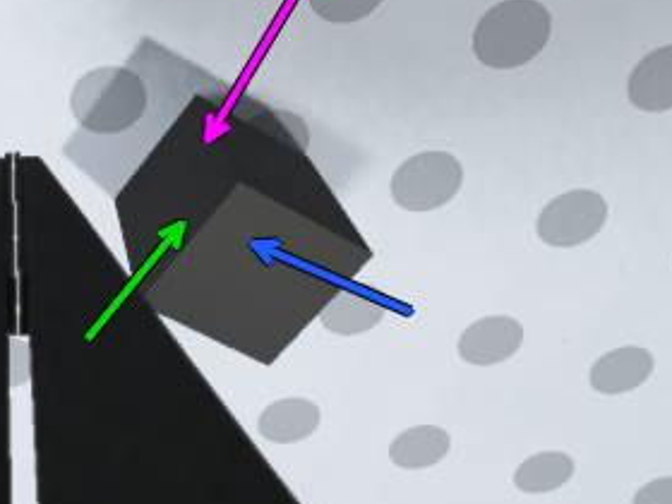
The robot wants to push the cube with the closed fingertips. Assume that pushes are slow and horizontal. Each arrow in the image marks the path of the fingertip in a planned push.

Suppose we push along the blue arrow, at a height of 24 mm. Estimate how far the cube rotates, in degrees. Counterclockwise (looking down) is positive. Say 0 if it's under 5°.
0
